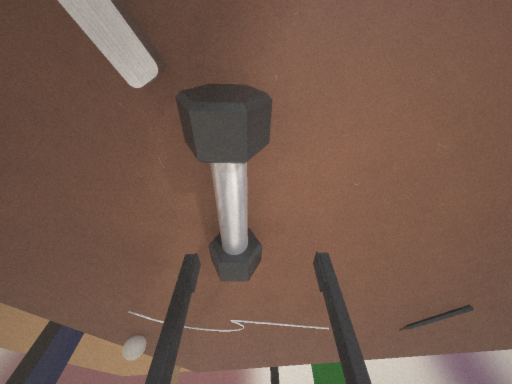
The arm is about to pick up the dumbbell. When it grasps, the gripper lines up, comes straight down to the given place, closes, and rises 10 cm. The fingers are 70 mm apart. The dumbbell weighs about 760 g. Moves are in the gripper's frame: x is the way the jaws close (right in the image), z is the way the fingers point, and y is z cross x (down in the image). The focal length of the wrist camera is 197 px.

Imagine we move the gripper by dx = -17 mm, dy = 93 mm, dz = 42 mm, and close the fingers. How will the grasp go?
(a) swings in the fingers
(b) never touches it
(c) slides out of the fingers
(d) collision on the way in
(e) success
b
